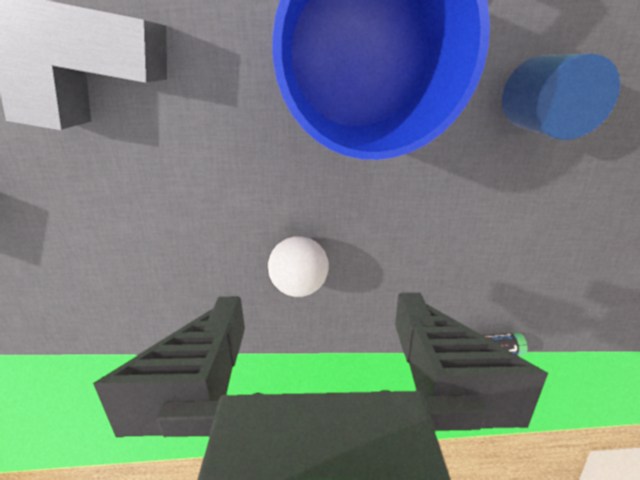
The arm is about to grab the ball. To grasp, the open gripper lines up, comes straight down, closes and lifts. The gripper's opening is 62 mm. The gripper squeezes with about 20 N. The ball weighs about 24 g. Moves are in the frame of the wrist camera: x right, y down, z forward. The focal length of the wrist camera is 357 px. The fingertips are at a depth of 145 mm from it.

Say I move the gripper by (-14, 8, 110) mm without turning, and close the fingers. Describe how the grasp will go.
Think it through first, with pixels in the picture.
Open fingertips: (257, 293) and (344, 291)
Their height above the table: 27 mm
Way in: clear.
The fingers overlap it by 12 mm from their tips.
They meet a corner or a slope.
That's too steep for friction to hold.
Answer: It slips out of the fingers as they lift.
